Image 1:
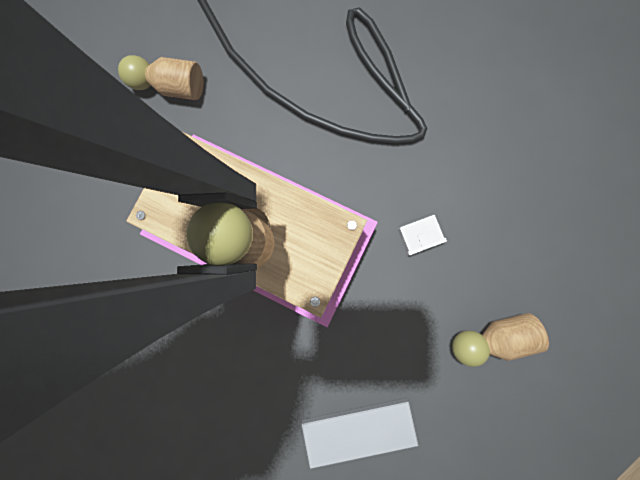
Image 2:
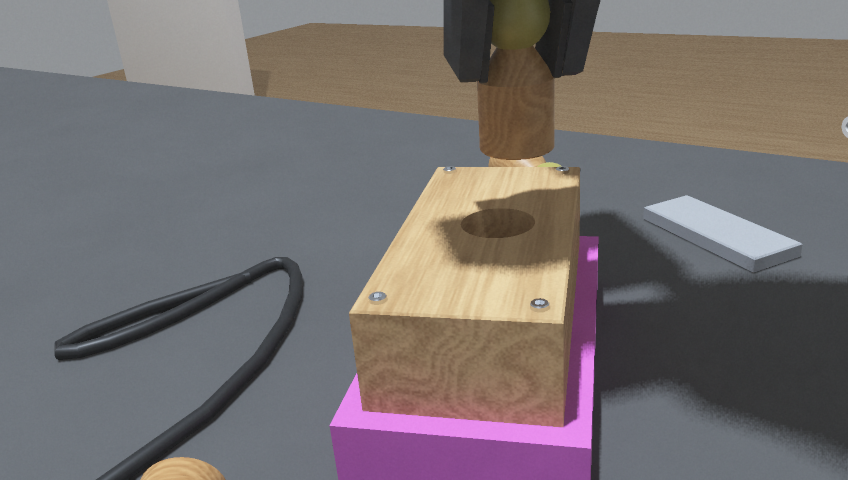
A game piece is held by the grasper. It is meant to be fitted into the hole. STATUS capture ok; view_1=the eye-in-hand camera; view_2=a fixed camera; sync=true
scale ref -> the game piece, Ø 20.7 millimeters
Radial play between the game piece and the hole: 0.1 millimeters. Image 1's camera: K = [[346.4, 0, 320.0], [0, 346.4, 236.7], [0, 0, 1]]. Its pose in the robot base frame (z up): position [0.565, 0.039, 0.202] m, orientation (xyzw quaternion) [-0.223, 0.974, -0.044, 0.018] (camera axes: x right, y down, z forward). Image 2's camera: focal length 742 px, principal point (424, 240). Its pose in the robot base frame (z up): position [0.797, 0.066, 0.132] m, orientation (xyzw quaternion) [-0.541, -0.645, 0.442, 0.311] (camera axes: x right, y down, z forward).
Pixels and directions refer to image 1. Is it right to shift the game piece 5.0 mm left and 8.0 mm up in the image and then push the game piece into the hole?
Yes. It's already straight, so go ahead.
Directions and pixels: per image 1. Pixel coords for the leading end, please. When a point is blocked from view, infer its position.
(248, 243)
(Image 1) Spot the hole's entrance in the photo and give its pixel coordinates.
(247, 228)
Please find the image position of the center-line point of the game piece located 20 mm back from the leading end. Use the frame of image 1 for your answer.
(235, 238)
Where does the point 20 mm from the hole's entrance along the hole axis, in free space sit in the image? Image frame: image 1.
(235, 222)
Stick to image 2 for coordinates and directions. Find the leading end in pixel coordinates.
(516, 148)
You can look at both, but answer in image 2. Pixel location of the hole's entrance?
(497, 222)
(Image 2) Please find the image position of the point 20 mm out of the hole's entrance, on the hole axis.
(495, 155)
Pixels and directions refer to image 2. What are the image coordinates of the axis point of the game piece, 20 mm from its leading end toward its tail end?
(515, 77)
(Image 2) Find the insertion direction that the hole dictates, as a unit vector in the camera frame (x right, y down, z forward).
[0.08, 0.91, 0.42]
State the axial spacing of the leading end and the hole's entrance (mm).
19.3
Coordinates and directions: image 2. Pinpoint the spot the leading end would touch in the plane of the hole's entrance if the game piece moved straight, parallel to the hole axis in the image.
(518, 211)
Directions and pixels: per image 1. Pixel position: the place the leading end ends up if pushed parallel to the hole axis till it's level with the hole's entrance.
(257, 246)
